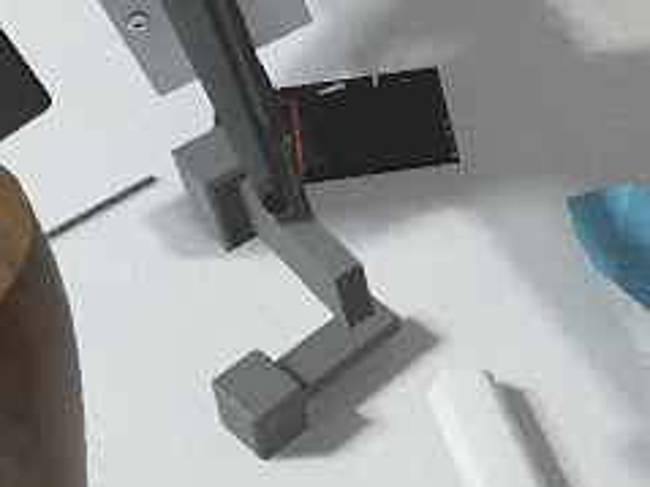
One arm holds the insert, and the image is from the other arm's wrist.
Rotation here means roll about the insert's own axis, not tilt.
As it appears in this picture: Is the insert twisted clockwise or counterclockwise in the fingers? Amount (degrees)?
10° clockwise

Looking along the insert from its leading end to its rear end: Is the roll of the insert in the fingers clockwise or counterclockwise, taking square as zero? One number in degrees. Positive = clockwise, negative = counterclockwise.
10
